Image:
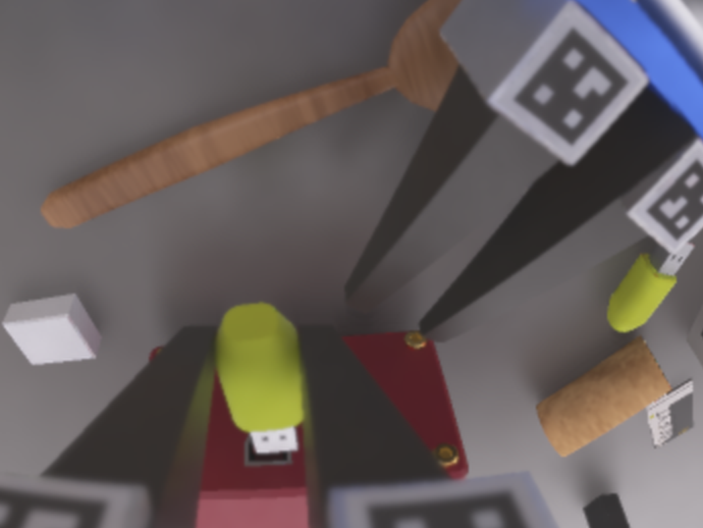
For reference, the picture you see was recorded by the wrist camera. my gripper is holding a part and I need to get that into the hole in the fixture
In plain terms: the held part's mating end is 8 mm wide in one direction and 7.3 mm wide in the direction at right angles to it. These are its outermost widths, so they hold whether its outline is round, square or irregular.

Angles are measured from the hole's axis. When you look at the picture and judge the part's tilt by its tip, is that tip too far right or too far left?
The tip is too far right.
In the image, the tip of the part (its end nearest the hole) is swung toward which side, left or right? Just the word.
right
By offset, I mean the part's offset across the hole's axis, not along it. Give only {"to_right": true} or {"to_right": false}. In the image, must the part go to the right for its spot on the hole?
{"to_right": false}
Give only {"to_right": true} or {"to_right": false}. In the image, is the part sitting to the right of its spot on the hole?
{"to_right": true}
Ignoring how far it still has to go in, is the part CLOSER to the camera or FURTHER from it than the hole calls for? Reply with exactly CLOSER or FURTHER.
CLOSER
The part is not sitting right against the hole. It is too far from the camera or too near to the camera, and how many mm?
Too near to the camera, by 3 mm.
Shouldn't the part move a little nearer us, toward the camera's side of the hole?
No
